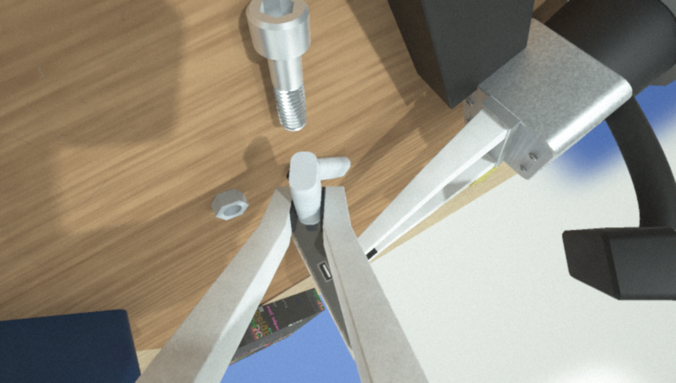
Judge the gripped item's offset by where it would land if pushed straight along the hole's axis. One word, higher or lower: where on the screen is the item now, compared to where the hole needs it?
higher
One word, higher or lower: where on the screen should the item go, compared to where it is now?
lower
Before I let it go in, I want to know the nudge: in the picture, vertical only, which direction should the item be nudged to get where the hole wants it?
Down
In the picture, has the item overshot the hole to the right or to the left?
It has overshot to the left.
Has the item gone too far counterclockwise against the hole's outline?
No
